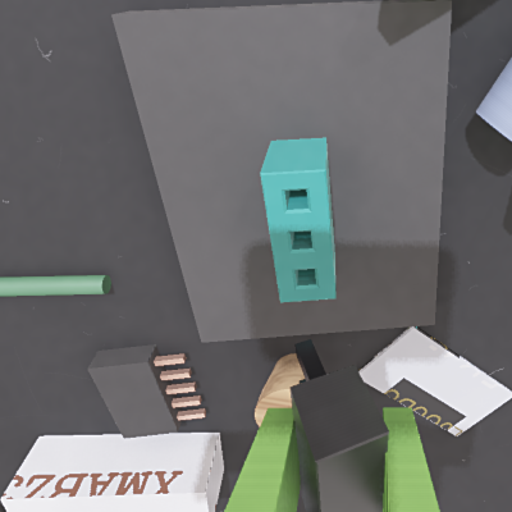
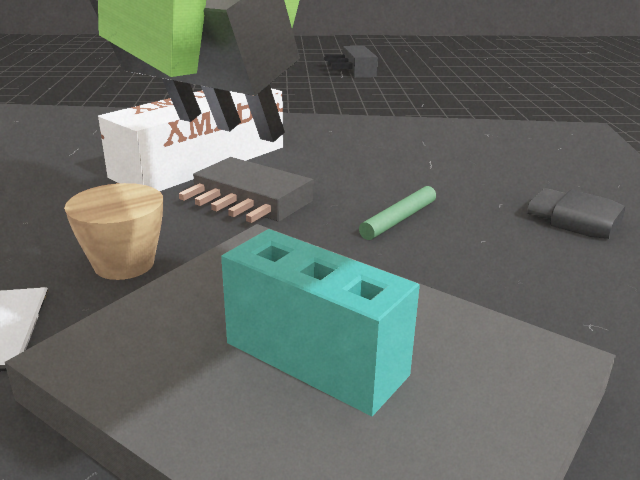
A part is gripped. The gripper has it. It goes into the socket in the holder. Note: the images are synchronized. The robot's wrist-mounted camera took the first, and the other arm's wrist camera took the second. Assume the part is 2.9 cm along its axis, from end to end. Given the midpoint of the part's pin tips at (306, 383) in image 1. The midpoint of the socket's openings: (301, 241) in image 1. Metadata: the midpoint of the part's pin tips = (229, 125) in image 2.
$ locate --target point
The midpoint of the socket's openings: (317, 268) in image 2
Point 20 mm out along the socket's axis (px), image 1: (296, 289)
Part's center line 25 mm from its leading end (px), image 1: (345, 485)
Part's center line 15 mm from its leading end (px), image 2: (204, 60)
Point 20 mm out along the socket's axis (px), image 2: (318, 179)
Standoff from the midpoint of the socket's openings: 26.3 mm
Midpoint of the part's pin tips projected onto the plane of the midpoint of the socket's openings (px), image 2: (235, 237)
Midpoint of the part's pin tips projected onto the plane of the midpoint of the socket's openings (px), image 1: (310, 308)

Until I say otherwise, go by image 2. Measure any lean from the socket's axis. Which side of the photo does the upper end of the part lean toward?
The left.

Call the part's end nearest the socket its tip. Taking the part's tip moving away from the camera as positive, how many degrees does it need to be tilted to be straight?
-13°

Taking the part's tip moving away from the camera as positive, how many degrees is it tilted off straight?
13°

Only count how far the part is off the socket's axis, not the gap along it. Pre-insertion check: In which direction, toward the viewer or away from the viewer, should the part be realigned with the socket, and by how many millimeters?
Toward the viewer, 14.4 mm

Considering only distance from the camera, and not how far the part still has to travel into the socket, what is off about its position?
It is too far from the camera
